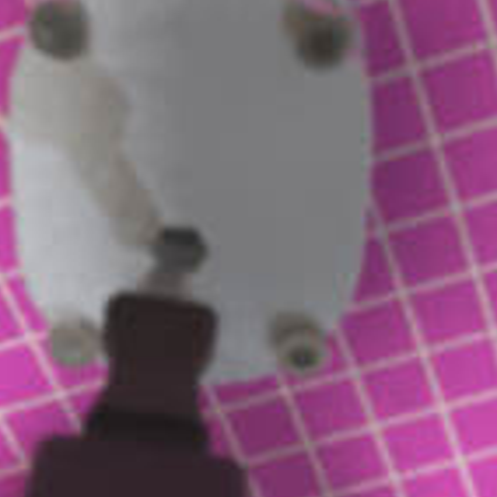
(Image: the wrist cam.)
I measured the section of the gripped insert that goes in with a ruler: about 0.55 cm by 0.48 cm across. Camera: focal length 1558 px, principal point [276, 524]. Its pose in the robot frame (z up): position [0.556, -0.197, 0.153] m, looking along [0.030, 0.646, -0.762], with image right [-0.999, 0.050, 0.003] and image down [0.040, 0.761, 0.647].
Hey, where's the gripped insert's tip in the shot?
[165, 287]
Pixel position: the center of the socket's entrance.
[179, 250]
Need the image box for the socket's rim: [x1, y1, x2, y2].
[150, 226, 208, 273]
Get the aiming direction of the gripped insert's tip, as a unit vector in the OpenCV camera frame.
[0.00, -0.56, 0.83]
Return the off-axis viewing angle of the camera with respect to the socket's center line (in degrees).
30.5
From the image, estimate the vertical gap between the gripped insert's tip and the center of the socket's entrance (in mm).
3.6
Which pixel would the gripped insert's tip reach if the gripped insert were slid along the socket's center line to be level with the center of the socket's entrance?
[167, 268]
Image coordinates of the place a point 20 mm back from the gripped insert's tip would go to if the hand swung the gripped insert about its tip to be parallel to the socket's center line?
[154, 405]
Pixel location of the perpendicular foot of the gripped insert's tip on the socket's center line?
[177, 268]
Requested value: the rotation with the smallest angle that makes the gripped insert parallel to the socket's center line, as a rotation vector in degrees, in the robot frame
[-6, 0, 0]
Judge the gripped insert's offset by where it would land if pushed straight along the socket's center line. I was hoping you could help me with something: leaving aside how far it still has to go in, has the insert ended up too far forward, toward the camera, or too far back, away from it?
back
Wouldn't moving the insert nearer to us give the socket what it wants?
Yes
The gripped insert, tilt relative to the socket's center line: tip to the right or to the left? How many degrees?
0.8 deg right
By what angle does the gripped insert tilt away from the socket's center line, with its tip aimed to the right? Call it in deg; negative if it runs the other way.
0.8
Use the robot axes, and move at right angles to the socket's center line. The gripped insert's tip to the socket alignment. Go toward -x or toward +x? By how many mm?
1.4 mm -x
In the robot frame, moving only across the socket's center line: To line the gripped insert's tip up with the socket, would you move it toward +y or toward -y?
-y
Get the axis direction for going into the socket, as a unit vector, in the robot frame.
[0.00, 0.00, -1.00]
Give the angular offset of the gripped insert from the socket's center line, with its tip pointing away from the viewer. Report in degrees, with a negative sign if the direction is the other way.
6.1
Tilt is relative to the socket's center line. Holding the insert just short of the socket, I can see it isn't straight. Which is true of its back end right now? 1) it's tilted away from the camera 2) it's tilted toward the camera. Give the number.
2
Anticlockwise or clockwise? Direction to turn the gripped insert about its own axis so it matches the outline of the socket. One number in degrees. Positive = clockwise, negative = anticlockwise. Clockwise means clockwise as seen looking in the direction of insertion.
-7.0
